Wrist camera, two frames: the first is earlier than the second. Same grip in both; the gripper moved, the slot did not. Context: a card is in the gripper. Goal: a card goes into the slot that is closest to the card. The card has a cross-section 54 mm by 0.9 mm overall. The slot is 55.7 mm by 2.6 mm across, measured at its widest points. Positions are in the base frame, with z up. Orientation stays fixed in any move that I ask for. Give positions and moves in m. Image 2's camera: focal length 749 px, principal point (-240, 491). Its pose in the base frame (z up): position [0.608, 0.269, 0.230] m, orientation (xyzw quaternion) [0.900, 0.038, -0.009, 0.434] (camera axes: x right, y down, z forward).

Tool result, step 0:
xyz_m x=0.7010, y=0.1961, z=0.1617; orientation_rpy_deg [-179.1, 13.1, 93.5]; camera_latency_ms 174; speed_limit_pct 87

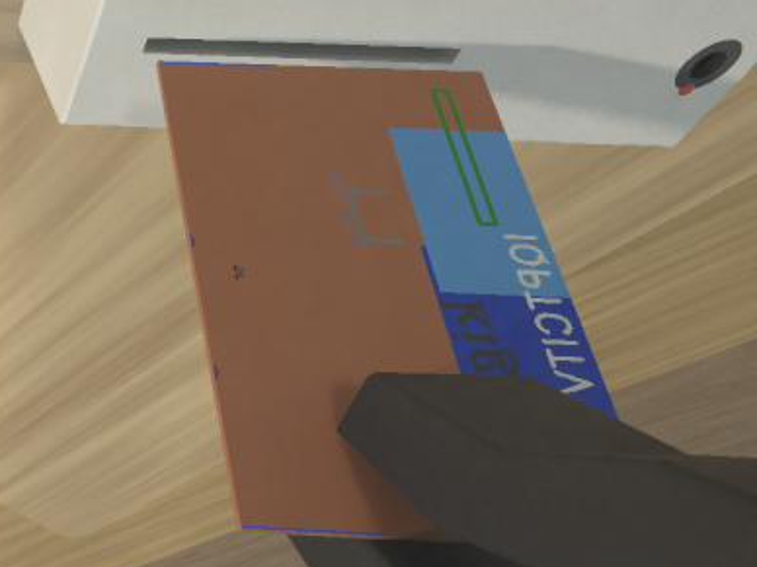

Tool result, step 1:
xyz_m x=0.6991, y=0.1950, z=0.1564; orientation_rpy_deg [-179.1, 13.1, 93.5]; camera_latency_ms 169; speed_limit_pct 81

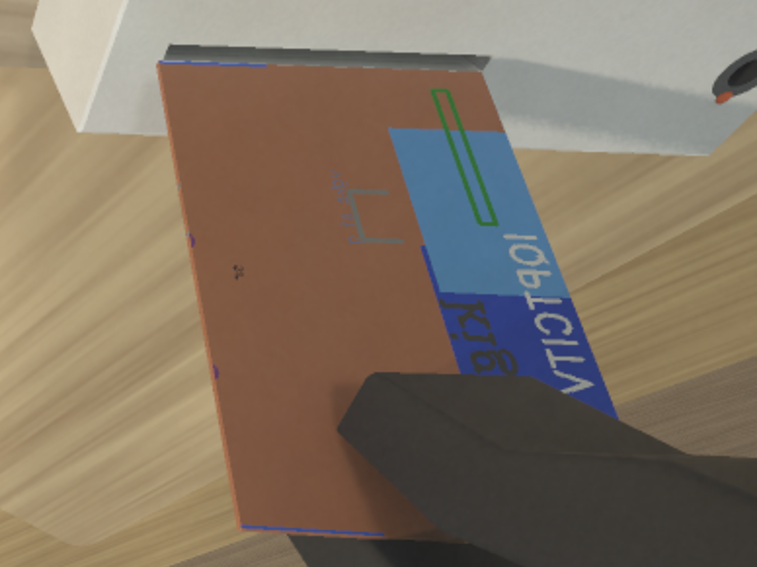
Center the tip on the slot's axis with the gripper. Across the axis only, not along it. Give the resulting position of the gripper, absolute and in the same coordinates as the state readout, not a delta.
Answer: x=0.7023, y=0.1953, z=0.1564
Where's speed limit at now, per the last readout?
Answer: 81%
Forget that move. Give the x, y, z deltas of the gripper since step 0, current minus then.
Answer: x=-0.0019, y=-0.0011, z=-0.0053
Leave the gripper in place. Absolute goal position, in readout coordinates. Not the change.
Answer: x=0.6991, y=0.1950, z=0.1564
